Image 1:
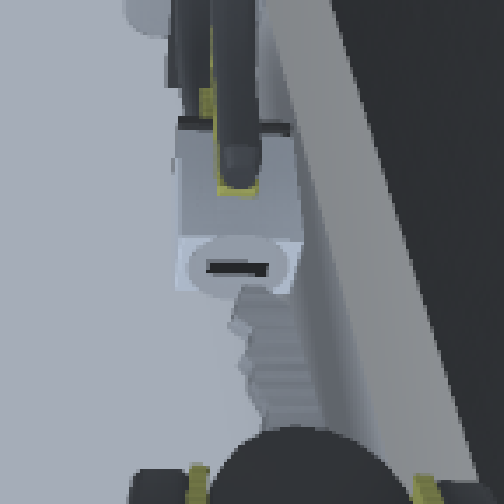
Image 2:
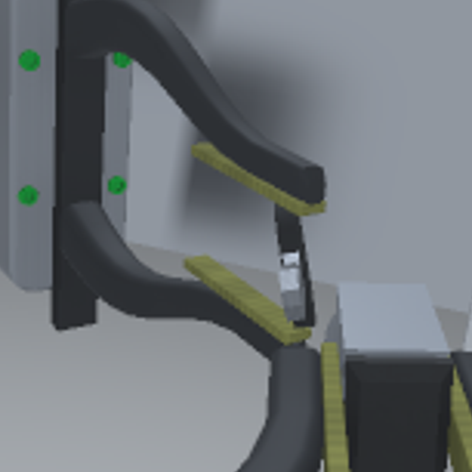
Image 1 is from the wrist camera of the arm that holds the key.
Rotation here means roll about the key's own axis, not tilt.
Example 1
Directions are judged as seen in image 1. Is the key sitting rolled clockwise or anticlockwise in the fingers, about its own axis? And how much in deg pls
16° clockwise
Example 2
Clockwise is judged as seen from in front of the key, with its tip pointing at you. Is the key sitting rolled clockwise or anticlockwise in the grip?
Anticlockwise
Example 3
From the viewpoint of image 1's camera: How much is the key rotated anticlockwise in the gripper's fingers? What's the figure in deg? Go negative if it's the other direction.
-16
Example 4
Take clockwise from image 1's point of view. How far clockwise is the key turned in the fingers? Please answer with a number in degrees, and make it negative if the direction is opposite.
+16
